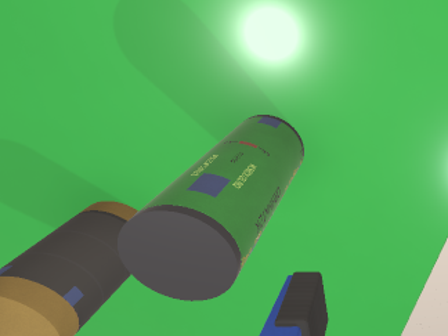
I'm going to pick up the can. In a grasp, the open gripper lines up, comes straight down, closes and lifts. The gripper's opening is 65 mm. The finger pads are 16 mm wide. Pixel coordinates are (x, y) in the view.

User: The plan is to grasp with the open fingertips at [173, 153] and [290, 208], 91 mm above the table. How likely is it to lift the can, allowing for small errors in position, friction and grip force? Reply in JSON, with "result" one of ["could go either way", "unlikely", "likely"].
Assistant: {"result": "could go either way"}
